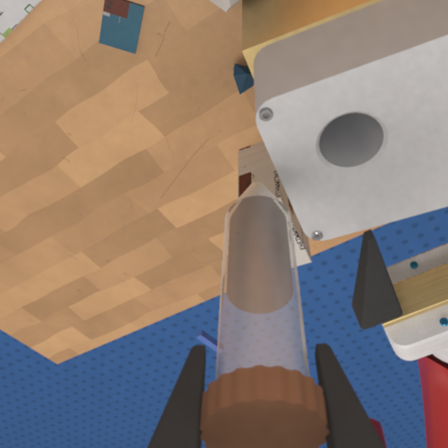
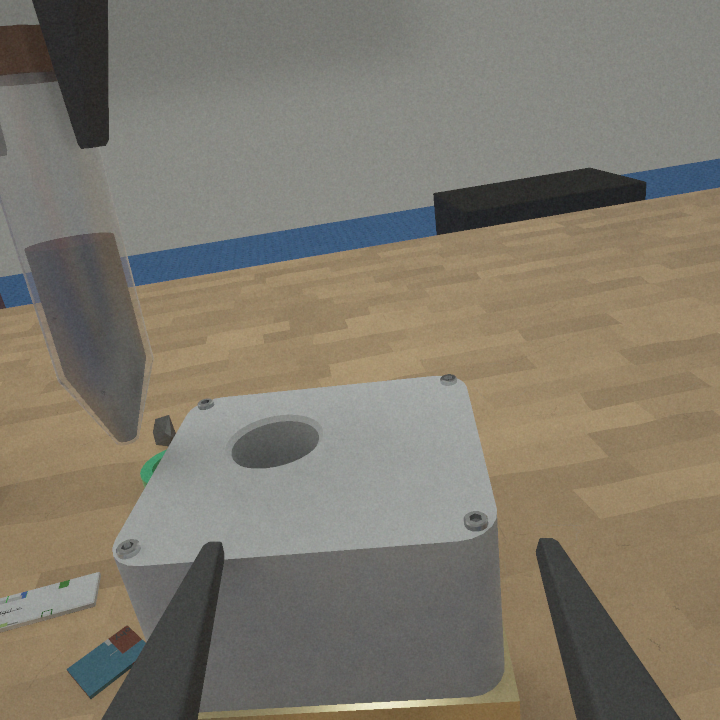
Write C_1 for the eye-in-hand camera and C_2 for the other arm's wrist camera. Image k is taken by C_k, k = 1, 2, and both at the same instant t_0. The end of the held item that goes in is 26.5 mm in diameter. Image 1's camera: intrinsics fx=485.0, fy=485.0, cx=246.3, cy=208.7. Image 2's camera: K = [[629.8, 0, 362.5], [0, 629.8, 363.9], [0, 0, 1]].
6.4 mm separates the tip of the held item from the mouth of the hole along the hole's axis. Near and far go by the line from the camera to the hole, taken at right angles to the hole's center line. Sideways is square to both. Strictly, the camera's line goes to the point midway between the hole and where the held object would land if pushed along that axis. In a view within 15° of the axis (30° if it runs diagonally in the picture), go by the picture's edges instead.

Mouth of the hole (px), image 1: (351, 143)
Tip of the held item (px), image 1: (257, 188)
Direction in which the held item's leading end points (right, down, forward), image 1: [0.00, -0.61, 0.79]
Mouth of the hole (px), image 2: (274, 439)
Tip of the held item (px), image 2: (127, 439)
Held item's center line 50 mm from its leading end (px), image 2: (81, 279)
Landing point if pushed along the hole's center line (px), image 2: (133, 457)
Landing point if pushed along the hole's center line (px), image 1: (256, 179)

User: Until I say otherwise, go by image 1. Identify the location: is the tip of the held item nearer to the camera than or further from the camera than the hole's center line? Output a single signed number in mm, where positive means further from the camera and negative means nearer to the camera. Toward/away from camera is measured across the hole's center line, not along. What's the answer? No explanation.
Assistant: 10.1

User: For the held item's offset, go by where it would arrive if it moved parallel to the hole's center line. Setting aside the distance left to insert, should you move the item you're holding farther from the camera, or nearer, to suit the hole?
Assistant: Nearer

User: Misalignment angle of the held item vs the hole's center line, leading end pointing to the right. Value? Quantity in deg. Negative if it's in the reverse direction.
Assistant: 0

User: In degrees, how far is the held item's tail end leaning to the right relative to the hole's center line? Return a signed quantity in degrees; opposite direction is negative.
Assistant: 0

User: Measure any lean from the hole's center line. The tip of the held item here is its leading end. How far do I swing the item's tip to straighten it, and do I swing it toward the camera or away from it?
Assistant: 3°, toward the camera

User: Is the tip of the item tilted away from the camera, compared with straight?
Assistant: Yes

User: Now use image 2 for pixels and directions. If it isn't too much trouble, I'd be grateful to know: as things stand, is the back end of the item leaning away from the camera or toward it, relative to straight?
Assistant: Away
